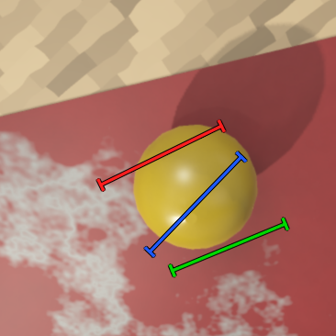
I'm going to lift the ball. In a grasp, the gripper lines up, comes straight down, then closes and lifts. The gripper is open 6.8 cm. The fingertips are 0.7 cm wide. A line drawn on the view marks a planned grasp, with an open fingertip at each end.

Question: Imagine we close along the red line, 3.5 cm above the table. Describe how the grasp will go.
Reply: It slips out as the fingers close.
